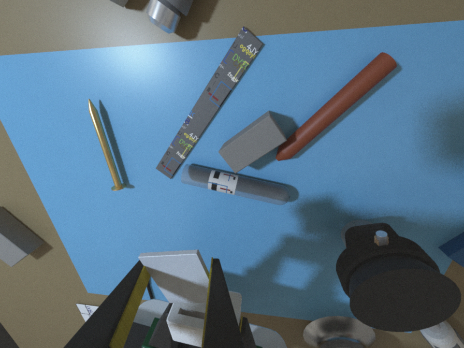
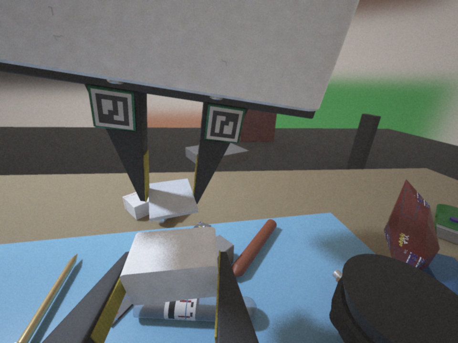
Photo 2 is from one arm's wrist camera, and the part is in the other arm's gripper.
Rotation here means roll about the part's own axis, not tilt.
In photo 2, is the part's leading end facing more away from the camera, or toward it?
Toward
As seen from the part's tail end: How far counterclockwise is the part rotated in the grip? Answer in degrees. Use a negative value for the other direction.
-7
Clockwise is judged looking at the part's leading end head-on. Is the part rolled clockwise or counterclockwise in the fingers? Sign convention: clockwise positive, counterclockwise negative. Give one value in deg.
-7
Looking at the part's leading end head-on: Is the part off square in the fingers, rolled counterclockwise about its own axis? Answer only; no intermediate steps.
Yes
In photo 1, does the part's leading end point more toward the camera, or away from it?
Away
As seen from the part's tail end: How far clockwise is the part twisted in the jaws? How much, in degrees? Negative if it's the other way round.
7
